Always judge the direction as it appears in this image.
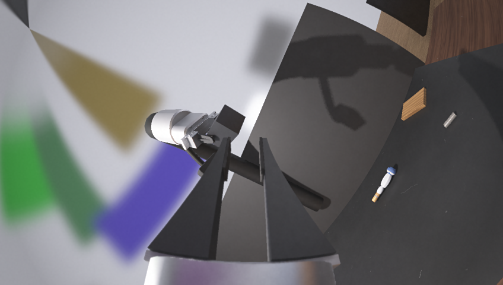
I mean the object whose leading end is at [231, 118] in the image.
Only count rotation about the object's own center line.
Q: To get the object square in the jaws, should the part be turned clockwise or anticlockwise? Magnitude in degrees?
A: Clockwise, 15 degrees
